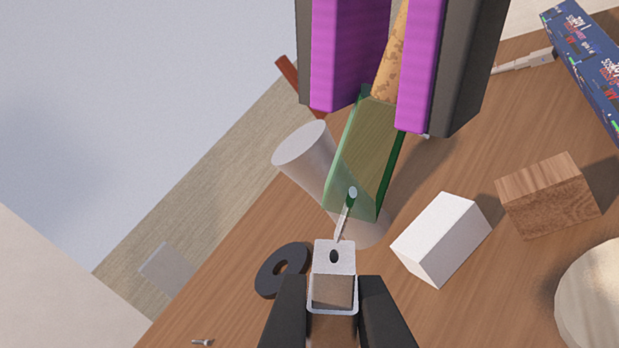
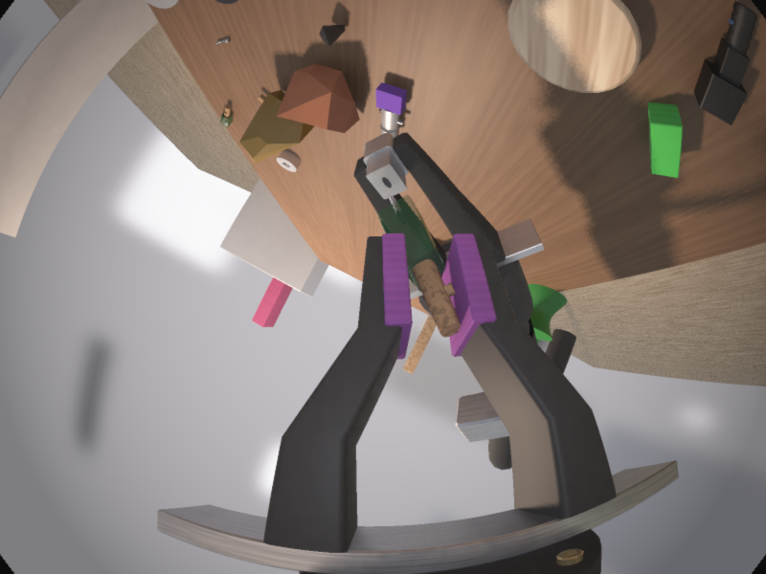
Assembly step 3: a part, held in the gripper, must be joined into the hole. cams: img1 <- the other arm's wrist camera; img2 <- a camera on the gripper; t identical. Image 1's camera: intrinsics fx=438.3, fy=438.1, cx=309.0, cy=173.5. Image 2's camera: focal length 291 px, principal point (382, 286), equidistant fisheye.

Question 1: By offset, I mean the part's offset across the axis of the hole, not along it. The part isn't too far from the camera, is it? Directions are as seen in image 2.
Yes, it is.

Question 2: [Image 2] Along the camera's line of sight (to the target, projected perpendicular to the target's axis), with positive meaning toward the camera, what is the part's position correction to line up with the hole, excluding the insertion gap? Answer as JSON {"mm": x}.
{"mm": 2.5}
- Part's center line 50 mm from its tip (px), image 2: (435, 293)
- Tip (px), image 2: (392, 199)

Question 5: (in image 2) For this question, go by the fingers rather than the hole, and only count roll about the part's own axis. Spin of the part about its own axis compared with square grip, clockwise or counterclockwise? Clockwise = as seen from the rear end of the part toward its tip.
Counterclockwise
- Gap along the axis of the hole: 8.4 mm
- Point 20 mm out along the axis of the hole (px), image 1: (336, 193)
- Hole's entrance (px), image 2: (386, 182)
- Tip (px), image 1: (337, 237)
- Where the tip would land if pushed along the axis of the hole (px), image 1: (336, 263)
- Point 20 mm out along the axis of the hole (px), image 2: (388, 214)

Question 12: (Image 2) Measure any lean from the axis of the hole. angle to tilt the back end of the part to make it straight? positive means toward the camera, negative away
-6°

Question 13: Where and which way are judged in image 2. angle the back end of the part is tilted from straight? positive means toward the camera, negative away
+6°
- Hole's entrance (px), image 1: (334, 256)
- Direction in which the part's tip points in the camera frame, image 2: [-0.23, -0.75, 0.62]

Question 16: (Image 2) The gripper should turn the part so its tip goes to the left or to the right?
So the tip goes to the right.

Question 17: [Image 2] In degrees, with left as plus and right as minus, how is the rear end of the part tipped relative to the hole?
-13°
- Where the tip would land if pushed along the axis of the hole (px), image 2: (391, 186)

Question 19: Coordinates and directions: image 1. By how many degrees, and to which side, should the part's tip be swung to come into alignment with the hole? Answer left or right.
14 degrees, right
